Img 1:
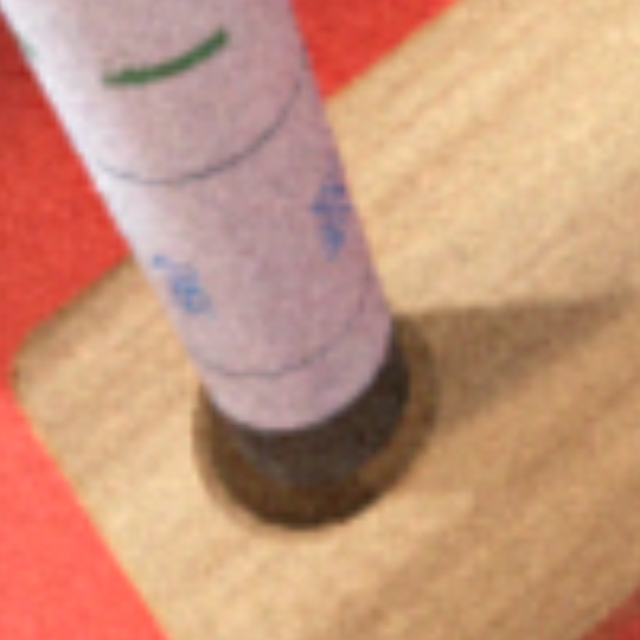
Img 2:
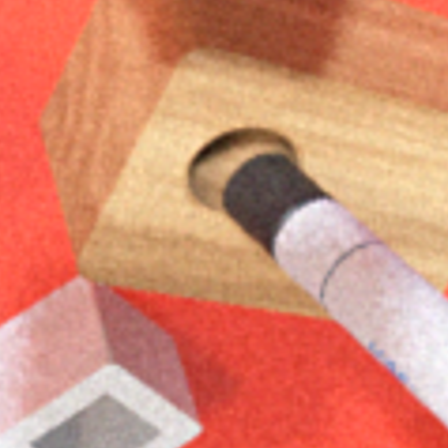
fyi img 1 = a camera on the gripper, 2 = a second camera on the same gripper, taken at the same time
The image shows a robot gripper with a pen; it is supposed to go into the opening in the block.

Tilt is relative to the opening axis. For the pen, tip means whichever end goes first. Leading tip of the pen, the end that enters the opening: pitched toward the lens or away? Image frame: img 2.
Toward the lens

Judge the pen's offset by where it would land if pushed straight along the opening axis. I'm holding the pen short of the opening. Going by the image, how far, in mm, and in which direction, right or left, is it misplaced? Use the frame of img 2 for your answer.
0.7 mm, right

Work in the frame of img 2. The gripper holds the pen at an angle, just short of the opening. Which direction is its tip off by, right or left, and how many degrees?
Left, 17 degrees

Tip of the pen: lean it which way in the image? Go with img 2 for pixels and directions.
Right

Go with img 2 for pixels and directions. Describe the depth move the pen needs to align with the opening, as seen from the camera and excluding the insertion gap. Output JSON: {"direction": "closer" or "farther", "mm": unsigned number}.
{"direction": "closer", "mm": 0.7}

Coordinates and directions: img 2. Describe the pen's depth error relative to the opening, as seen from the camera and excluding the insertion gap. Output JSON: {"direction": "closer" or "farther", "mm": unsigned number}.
{"direction": "farther", "mm": 0.7}

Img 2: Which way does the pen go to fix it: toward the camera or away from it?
Toward the camera, 0.7 mm.
